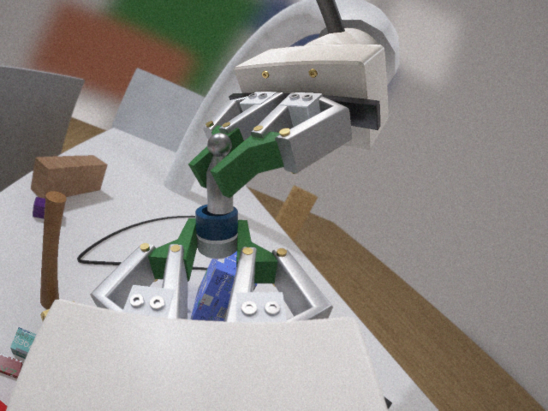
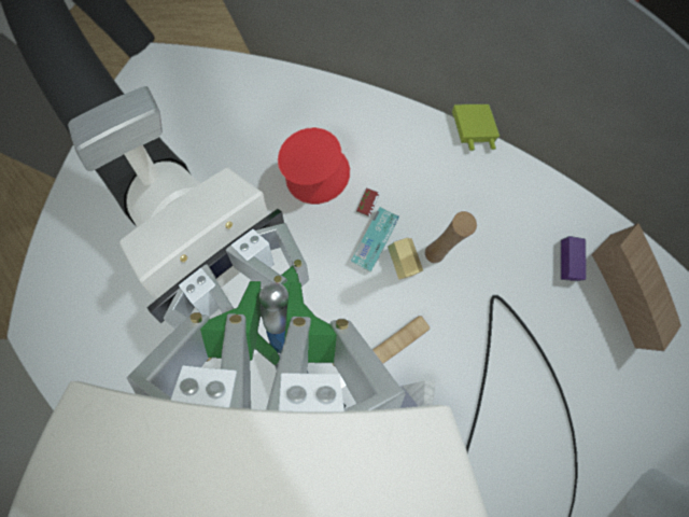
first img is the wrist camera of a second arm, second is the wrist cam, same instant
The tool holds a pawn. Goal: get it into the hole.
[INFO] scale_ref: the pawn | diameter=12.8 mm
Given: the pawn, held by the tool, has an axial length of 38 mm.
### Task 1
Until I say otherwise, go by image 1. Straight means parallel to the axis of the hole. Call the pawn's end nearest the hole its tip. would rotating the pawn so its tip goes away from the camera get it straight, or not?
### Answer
yes
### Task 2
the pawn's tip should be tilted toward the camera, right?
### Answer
no
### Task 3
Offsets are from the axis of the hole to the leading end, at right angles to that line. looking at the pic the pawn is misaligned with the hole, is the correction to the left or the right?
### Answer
to the left
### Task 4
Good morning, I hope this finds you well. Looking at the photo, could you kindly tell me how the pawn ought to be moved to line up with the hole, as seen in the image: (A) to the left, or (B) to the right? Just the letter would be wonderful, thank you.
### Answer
A
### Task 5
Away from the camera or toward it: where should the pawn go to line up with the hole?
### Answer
Away from it
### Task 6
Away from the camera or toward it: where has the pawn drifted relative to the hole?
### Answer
Toward it
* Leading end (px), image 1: (220, 210)
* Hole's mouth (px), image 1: (216, 210)
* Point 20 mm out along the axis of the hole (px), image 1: (216, 172)
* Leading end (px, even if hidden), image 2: (275, 321)
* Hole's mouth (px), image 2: (288, 328)
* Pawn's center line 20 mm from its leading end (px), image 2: (274, 307)
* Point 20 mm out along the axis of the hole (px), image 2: (287, 315)
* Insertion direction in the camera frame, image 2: [-0.13, 0.49, 0.86]
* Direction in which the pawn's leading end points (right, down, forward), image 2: [-0.16, 0.49, 0.86]
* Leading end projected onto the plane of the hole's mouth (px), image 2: (276, 323)
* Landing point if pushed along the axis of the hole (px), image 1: (220, 215)
